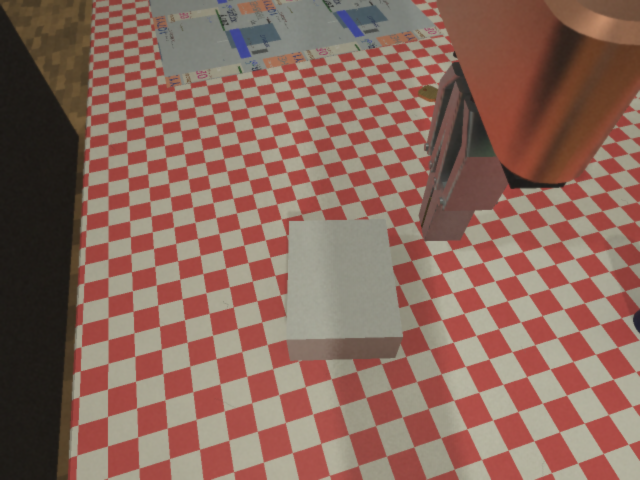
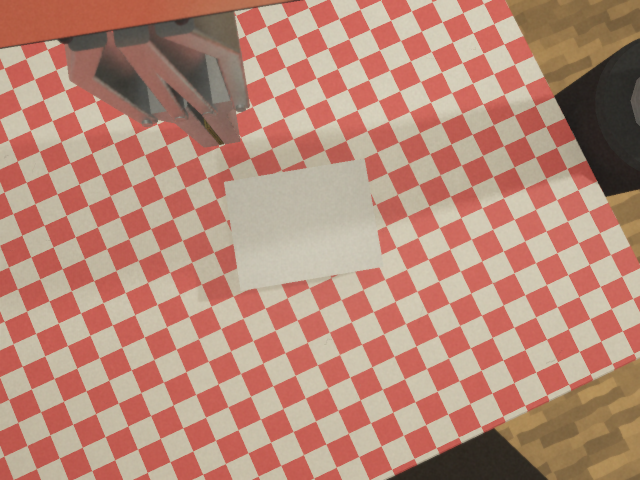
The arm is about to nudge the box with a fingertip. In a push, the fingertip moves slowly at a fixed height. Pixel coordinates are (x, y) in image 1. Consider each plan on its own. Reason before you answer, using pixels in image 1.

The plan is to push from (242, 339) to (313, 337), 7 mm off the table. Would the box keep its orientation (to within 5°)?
Center of mass: (339, 286)
Looking along the push, its line passes 29 mm right of the center of mass.
Pushing on the right turns it counterclockwise.
Answer: No

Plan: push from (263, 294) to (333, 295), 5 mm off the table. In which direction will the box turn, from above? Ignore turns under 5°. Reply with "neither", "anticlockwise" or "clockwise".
Center of mass: (339, 286)
Looking along the push, its line passes 1 mm right of the center of mass.
That leaves almost no lever to turn it.
Answer: neither

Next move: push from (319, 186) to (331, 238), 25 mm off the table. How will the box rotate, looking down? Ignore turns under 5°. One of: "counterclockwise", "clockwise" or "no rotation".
Center of mass: (339, 286)
Looking along the push, its line passes 1 mm left of the center of mass.
That leaves almost no lever to turn it.
Answer: no rotation

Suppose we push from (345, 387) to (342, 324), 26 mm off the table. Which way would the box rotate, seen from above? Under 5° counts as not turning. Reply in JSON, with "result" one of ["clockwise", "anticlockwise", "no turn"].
Center of mass: (339, 286)
Looking along the push, its line passes 1 mm left of the center of mass.
That leaves almost no lever to turn it.
Answer: {"result": "no turn"}

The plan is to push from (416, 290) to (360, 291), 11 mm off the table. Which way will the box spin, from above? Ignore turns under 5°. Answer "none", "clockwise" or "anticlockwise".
Center of mass: (339, 286)
Looking along the push, its line passes 1 mm left of the center of mass.
That leaves almost no lever to turn it.
Answer: none
